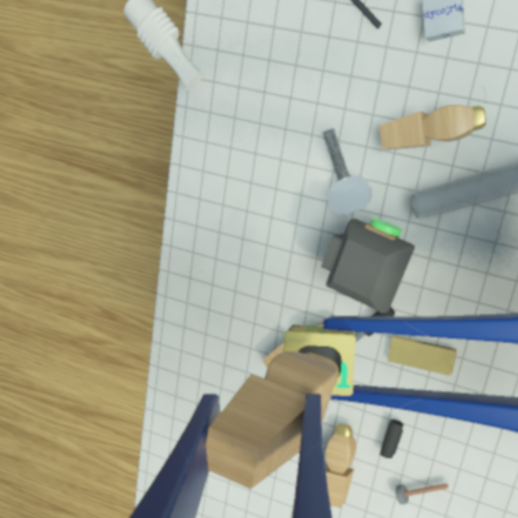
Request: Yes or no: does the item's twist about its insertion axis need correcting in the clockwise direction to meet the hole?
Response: No
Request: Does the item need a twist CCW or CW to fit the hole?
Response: It needs a 14.4° twist CCW.
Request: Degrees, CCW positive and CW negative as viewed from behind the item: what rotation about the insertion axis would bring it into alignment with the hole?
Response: 14.4°
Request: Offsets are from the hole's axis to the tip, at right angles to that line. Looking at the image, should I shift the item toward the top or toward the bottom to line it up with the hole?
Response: Shift it toward the bottom of the image.
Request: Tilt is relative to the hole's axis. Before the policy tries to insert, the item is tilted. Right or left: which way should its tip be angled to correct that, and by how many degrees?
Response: Left, 18.0 degrees
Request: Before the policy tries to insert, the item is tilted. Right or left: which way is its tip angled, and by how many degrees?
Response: Right, 18.0 degrees
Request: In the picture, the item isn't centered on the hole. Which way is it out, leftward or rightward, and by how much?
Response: Rightward, 2.2 mm
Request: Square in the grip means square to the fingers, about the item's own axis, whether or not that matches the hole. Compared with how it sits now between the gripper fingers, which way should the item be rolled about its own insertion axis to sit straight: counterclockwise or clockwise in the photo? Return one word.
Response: counterclockwise
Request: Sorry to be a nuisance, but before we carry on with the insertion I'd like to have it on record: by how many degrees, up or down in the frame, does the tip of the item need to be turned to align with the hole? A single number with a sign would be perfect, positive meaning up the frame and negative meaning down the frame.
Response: -10.9°
